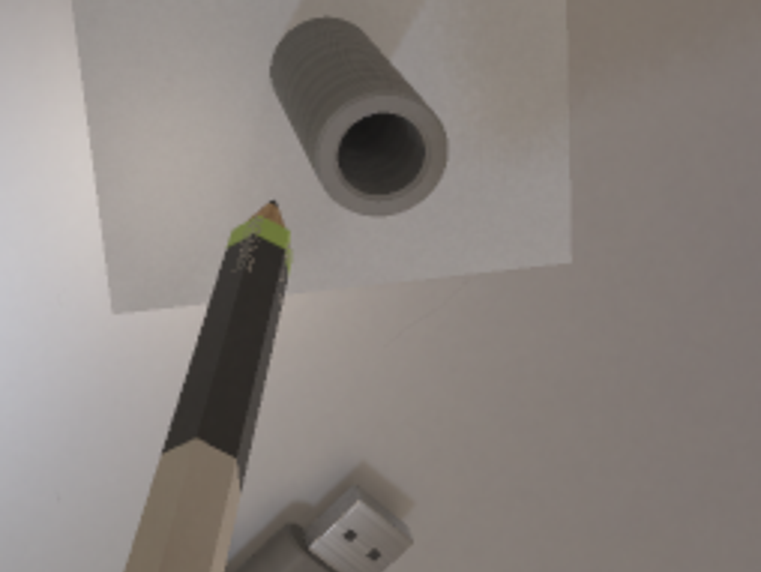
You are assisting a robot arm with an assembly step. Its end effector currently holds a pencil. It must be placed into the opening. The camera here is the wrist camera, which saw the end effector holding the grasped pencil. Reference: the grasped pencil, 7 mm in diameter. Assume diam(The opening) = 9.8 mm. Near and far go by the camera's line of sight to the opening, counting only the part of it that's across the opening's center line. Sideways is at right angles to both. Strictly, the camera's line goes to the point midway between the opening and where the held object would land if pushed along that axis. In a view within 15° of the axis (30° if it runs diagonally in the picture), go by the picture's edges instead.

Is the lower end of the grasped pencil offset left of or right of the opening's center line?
left
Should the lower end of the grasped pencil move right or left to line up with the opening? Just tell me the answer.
right
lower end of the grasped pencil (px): (273, 202)
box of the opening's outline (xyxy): [338, 114, 426, 197]
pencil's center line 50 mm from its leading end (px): (195, 496)
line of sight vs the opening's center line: 23.5°
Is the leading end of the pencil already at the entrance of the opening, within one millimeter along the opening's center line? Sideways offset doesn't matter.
yes
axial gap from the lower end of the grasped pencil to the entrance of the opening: 0 mm
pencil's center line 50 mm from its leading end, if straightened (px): (369, 450)
